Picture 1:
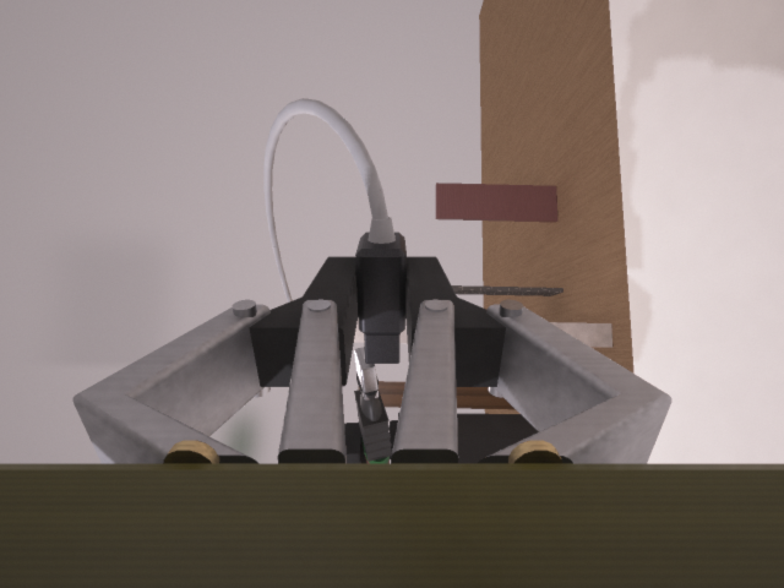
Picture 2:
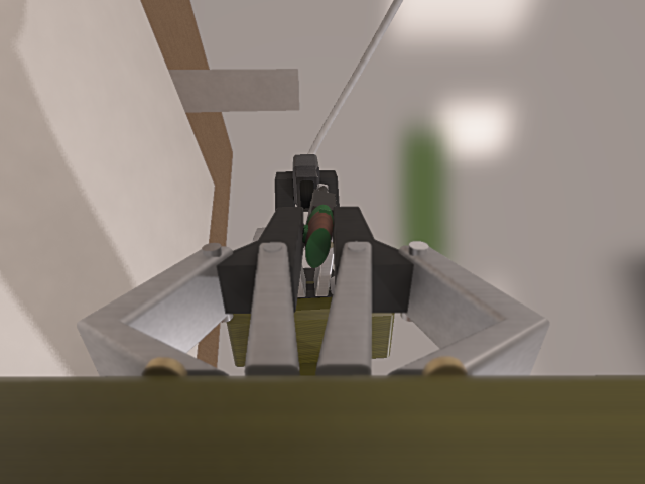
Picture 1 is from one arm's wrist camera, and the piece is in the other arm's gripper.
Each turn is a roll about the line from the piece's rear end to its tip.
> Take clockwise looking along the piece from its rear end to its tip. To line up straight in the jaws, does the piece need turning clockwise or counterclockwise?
counterclockwise
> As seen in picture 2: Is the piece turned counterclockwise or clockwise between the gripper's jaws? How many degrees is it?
14° clockwise
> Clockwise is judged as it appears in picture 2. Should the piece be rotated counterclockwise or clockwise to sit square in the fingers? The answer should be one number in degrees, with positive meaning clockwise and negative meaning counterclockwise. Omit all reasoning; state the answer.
-14
